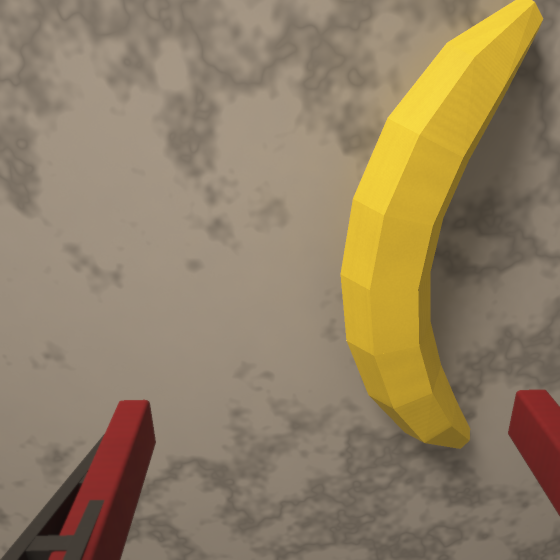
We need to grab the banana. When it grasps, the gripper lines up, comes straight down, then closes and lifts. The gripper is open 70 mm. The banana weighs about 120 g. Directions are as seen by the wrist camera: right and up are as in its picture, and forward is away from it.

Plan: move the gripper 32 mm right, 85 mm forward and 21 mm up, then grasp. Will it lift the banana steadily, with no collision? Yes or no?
No
